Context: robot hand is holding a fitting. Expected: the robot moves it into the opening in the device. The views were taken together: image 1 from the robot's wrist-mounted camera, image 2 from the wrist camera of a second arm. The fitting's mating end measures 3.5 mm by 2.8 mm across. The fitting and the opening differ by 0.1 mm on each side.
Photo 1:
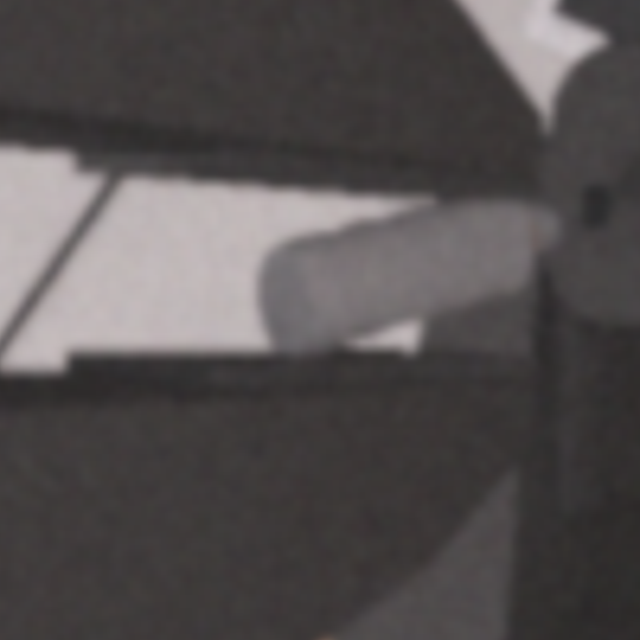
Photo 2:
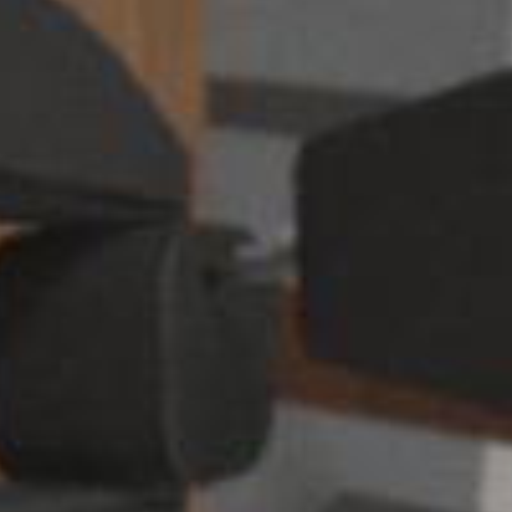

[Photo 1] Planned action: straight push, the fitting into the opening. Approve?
No. Swing the fitting's back end 12° up in the image, pivoting on its tip. Roll it 3° counterclockwise, as seen from its back end. Move the fitting 2.0 mm up in the image and 1.8 mm towards the camera. Then guide it straight in.
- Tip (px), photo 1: (544, 227)
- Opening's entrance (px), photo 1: (592, 207)
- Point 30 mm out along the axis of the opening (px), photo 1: (358, 185)
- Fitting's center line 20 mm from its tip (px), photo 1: (386, 272)
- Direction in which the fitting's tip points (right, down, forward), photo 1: [0.61, -0.18, 0.77]
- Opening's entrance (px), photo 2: (213, 282)
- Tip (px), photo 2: (247, 259)
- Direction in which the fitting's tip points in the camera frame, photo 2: [-0.76, 0.00, 0.65]
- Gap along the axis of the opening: 4.1 mm
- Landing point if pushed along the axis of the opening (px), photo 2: (203, 260)
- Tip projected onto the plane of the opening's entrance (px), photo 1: (572, 229)
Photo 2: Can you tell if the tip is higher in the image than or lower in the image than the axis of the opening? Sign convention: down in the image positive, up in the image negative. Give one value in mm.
-1.9
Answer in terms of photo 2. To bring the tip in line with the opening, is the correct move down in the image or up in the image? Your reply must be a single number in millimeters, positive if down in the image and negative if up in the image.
1.9
